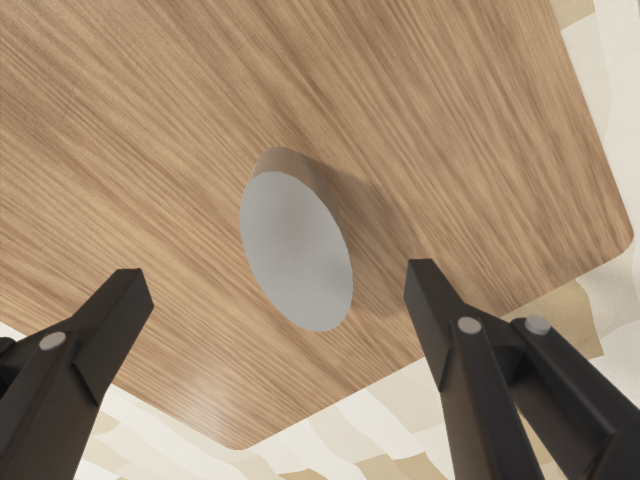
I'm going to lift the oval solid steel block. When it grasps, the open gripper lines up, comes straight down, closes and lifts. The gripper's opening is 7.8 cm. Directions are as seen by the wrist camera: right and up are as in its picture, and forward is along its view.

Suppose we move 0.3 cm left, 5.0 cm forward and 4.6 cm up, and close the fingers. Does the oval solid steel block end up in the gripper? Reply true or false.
false

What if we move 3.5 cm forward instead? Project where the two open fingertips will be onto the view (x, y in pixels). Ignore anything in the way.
(191, 276) and (384, 269)

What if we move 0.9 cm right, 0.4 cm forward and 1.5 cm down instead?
(183, 334) and (430, 325)

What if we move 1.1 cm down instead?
(148, 323) and (405, 314)

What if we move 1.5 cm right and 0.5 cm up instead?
(199, 270) and (456, 262)
